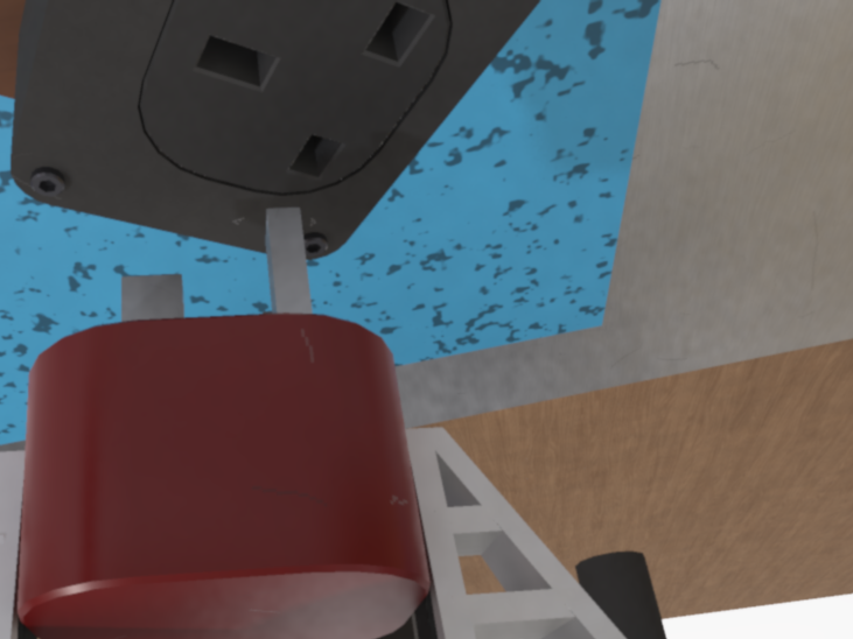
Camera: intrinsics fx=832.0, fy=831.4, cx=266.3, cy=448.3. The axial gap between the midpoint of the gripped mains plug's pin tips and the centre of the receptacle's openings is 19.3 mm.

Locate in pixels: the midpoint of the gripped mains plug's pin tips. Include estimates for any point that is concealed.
(208, 278)
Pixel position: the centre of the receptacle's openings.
(289, 81)
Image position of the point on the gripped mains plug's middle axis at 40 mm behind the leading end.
(224, 563)
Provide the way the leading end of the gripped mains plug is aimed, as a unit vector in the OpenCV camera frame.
[-0.08, -0.91, 0.42]
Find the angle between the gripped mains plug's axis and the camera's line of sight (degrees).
54°
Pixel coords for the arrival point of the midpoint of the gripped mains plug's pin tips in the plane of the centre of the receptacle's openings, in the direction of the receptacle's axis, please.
(202, 169)
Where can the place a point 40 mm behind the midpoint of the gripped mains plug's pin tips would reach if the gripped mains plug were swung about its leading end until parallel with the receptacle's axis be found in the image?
(224, 563)
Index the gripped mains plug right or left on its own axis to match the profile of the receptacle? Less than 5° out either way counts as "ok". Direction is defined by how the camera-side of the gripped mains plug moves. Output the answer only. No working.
Right
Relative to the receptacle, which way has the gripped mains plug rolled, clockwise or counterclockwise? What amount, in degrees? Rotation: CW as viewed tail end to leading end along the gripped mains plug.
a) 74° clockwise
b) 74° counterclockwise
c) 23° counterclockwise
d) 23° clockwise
c
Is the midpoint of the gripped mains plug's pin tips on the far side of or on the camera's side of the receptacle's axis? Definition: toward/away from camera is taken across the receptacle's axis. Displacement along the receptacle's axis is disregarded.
Far side
